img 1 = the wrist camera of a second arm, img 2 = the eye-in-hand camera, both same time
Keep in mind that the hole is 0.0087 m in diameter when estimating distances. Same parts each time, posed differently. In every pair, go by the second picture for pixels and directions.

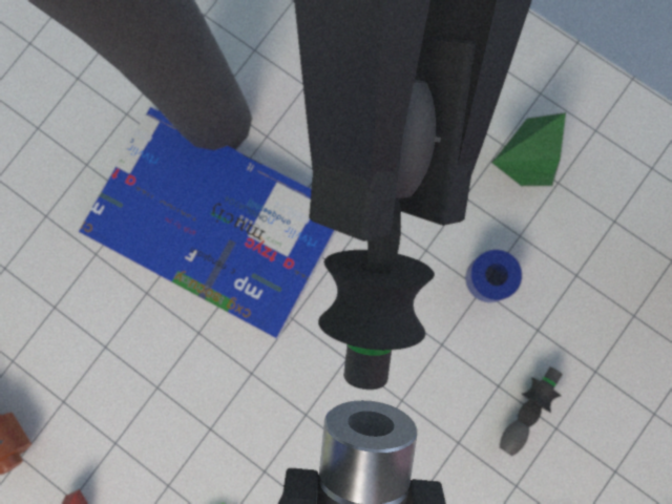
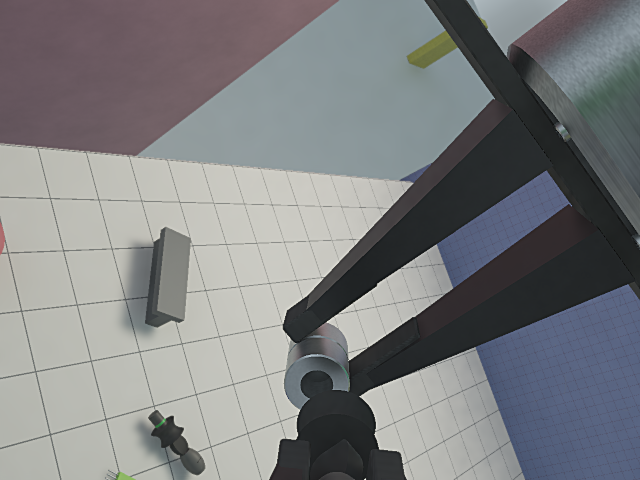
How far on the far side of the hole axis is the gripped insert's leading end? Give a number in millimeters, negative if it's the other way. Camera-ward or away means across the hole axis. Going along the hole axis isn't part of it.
-1
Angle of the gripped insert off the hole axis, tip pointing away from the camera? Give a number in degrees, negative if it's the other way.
0
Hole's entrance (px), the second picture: (316, 385)
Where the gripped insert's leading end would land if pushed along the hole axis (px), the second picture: (335, 382)

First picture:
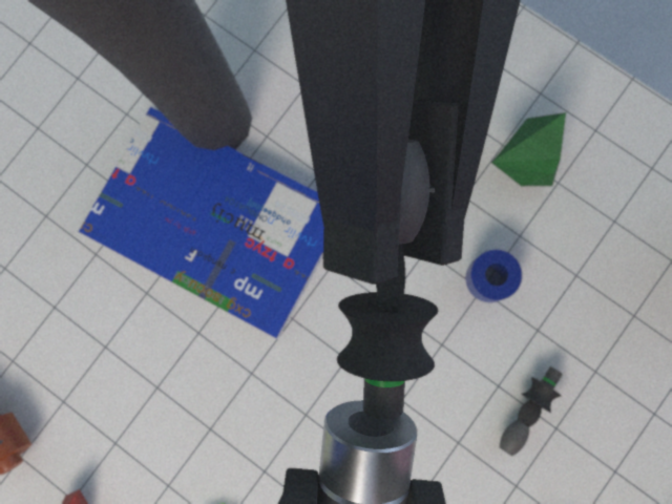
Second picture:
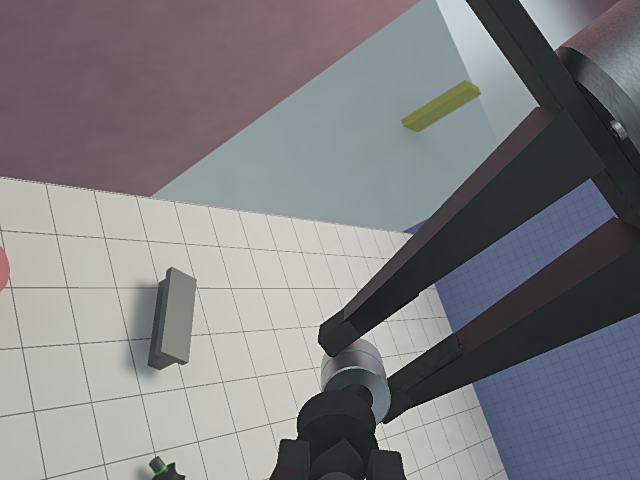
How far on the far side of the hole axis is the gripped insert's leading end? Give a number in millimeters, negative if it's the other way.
0
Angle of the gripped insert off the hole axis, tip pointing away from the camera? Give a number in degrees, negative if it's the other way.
-5
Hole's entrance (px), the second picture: (355, 400)
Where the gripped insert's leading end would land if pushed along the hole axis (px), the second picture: (335, 402)

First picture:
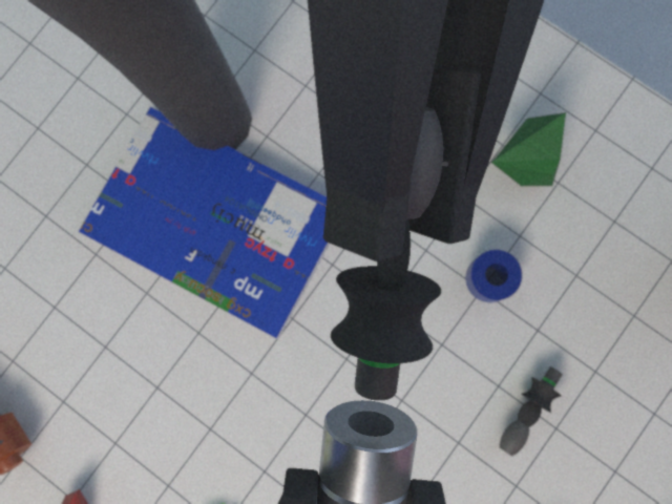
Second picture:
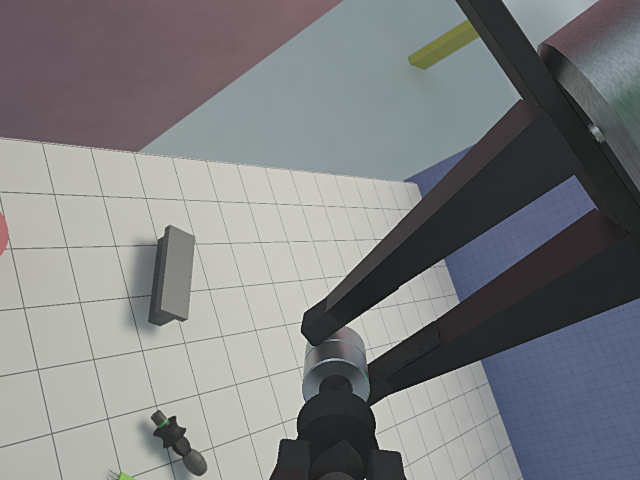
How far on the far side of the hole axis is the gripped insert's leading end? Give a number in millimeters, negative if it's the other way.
0
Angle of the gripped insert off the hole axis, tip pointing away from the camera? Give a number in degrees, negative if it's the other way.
0
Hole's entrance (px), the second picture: (335, 390)
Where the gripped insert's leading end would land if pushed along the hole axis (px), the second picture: (335, 390)

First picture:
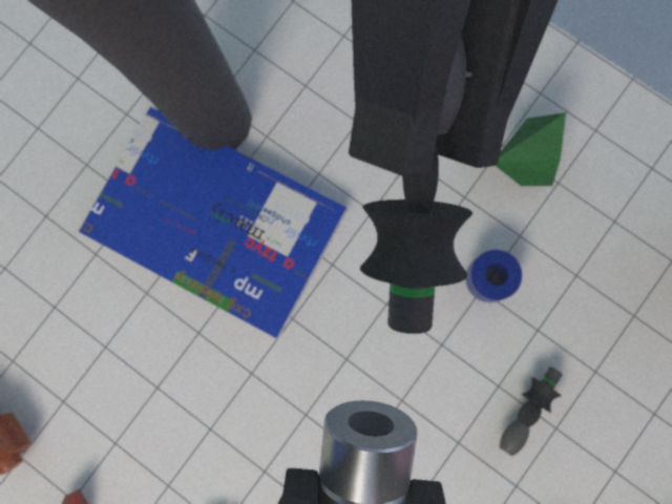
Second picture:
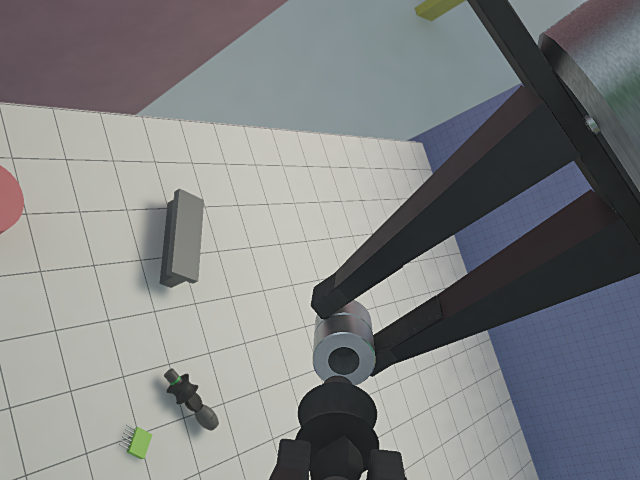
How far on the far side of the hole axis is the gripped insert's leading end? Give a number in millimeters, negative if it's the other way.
-4
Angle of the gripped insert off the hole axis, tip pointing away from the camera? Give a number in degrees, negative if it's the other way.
-5
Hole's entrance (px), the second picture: (343, 361)
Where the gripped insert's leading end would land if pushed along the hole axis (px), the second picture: (337, 347)
